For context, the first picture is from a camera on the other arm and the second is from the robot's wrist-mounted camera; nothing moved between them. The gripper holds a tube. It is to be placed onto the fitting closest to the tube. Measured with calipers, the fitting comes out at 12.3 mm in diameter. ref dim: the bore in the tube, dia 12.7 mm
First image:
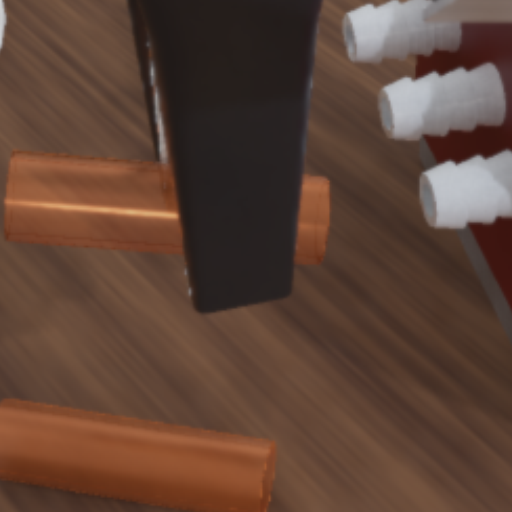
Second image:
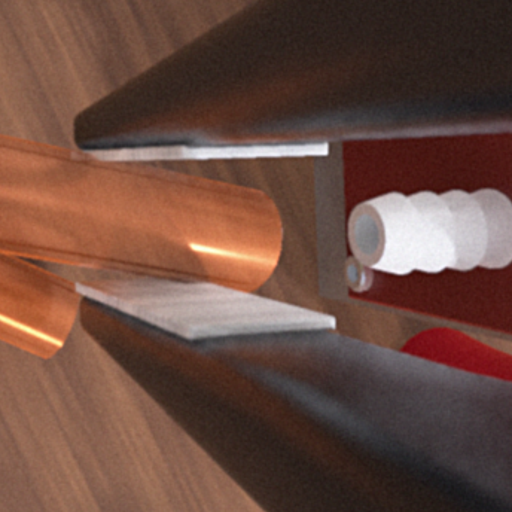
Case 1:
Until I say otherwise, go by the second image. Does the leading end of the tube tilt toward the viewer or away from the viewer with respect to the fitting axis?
away

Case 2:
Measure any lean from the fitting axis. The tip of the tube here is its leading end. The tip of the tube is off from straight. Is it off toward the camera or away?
away

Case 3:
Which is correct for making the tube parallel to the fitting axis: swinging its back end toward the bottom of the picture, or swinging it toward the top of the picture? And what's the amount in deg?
down, 11°
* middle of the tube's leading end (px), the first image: x=322, y=221
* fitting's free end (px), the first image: x=427, y=200
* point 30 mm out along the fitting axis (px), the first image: x=262, y=232
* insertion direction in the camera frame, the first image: [0.97, -0.19, 0.18]
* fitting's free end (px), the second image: x=366, y=234
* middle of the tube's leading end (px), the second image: x=248, y=241
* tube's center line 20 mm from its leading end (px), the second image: x=130, y=218
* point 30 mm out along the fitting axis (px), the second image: x=180, y=244
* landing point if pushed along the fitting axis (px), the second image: x=366, y=235
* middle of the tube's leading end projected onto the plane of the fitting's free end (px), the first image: x=428, y=200
